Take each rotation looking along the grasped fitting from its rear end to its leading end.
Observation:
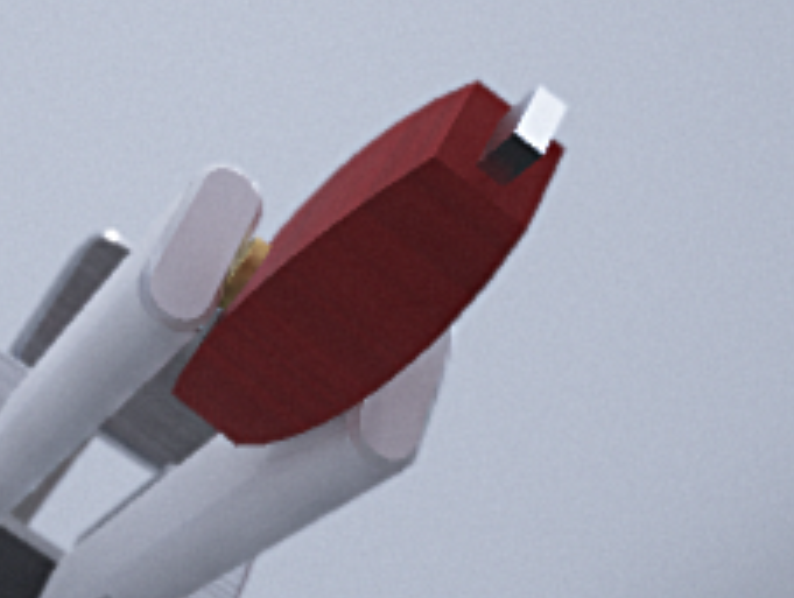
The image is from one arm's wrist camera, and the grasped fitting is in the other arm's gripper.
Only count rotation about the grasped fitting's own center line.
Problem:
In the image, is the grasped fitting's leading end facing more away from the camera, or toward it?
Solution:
toward
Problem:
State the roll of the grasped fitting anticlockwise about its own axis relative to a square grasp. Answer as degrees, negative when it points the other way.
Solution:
6
